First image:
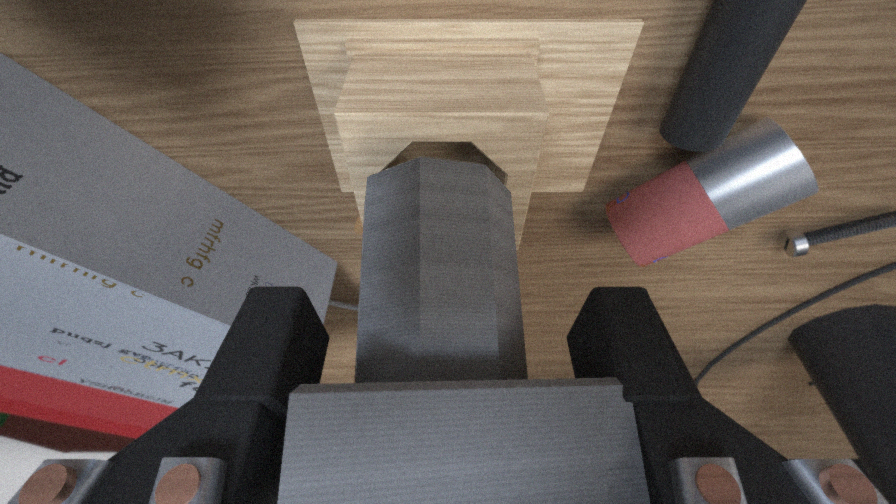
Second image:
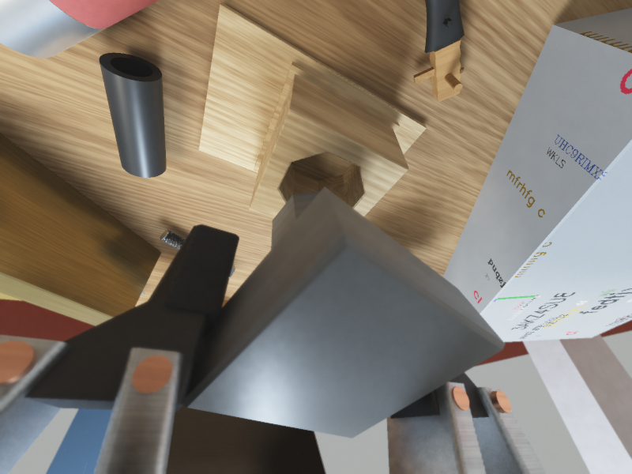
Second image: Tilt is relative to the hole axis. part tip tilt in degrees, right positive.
-8
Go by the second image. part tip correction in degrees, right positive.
8
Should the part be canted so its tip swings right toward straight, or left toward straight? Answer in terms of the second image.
Right
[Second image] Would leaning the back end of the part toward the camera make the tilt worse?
Yes
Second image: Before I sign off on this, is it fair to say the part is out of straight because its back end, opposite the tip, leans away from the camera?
No
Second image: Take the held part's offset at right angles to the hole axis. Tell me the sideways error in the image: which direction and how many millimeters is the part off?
Left, 3 mm
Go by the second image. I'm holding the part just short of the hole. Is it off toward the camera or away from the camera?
It's off away from the camera.
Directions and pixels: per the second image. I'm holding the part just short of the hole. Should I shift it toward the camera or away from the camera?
I should shift it toward the camera.
